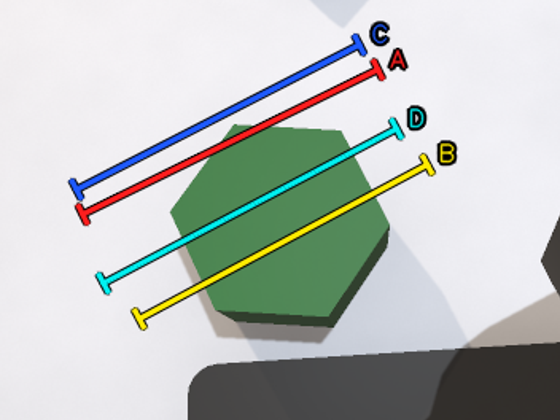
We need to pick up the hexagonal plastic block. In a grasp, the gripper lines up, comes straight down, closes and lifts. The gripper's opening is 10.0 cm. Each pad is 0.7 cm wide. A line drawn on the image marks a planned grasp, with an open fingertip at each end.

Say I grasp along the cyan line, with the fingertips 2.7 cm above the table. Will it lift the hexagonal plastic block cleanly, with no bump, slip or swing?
Yes.
